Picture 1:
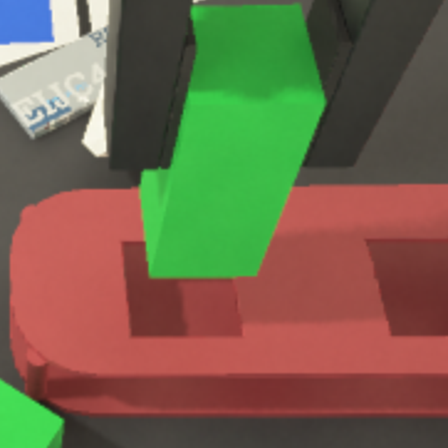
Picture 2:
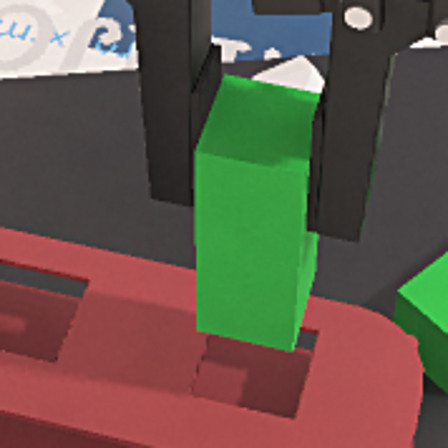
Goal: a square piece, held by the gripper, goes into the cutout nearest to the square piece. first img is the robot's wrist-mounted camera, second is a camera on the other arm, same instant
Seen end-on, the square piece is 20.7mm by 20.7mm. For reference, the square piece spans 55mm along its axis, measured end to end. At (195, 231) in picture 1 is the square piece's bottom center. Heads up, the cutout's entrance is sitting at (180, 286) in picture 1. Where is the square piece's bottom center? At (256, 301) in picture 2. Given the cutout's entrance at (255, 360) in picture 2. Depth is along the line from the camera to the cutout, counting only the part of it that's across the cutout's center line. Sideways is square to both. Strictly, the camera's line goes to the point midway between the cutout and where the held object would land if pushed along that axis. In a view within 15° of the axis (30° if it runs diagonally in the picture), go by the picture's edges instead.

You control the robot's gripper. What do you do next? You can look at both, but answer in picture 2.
It's lined up and straight, so slide it straight in.
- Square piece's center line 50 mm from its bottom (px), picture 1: (240, 73)
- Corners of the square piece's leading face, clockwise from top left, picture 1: (139, 189), (239, 188), (255, 276), (149, 277)
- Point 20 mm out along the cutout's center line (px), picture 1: (194, 240)
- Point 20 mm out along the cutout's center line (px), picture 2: (257, 306)
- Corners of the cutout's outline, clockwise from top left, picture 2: (218, 306), (318, 329), (294, 418), (189, 393)
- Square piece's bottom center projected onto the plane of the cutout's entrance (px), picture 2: (254, 362)
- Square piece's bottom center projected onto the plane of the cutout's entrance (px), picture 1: (180, 284)
